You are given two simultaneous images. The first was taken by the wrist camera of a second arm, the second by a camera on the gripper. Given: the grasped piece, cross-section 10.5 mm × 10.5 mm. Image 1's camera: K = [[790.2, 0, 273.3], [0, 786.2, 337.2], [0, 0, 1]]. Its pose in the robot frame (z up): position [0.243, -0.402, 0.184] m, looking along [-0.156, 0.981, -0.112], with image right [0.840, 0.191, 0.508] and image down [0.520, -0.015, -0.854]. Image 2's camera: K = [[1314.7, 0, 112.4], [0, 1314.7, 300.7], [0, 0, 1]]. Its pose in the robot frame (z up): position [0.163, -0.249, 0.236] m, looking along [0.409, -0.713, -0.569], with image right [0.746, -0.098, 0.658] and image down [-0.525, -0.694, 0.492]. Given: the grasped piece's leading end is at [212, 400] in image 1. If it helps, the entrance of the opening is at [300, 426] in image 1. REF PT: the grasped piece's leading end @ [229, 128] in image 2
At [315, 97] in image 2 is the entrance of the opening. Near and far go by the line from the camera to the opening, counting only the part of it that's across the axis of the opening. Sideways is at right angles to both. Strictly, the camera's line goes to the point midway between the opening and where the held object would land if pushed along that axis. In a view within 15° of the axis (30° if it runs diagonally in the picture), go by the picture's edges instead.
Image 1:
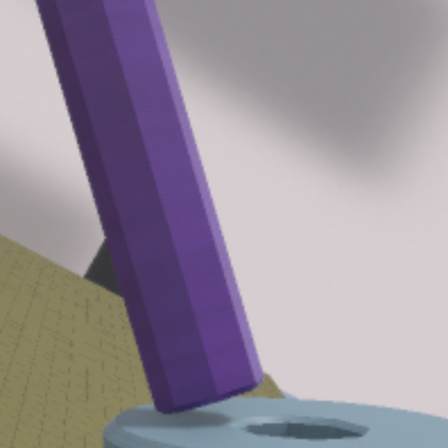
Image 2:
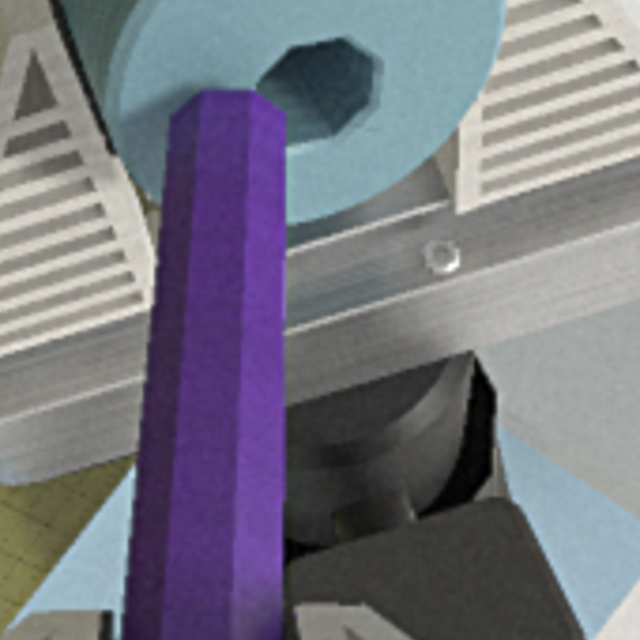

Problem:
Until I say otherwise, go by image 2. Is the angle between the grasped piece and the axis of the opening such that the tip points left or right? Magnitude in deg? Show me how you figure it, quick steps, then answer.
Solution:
Tip at [229, 128]
30 mm back along its center line: [215, 389]
If it were straight, that would be at [343, 368]
The difference has a component of 122.6 px left
At about 13.03 px/mm, that's 122.6 / 13.03 = 9.4 mm
Its rear end leans asin(9.4 / 30) = 18° that way, so its tip points right
=> Right, 18 degrees

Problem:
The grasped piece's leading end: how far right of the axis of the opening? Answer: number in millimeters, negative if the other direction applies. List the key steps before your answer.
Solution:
Tip at [229, 128], opening at [315, 97]
Gap along the axis ≈ 1.9 mm
Pushed straight in, it lands at [223, 115]
Its miss has a component of 90.4 px left
Scale that way ≈ 10.89 px/mm
Offset = 90.4 / 10.89 = 8.3 mm
=> -8.3
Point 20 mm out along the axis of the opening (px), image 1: [310, 221]
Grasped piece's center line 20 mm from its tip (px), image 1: [156, 208]
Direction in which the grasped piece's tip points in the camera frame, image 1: [0.28, 0.96, 0.01]
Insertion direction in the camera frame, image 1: [-0.05, 1.00, 0.05]
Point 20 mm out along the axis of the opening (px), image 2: [396, 241]
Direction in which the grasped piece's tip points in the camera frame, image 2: [0.09, -0.76, 0.65]
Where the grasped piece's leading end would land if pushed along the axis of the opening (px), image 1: [211, 418]
